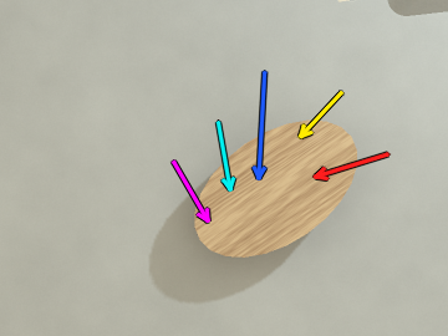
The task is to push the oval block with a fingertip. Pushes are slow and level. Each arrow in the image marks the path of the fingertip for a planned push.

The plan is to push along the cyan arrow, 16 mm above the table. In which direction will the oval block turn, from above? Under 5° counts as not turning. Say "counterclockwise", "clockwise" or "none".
counterclockwise
